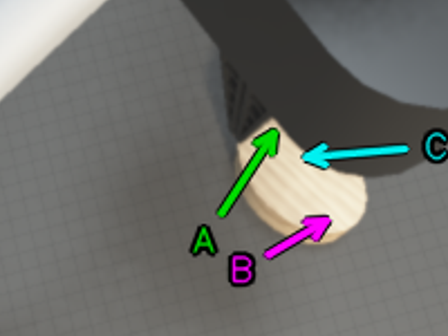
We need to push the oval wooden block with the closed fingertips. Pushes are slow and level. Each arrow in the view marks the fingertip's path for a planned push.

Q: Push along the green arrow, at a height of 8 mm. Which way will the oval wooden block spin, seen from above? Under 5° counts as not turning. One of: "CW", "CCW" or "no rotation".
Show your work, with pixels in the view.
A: The push goes from [221, 213] to [274, 133].
In the view, it goes mostly up.
The center of mass is at [297, 179]. Projected to the push's height, it's at [294, 183].
The push's line passes left of the center of mass.
Pushing up, left of the center of mass, turns it clockwise.
Answer: CW
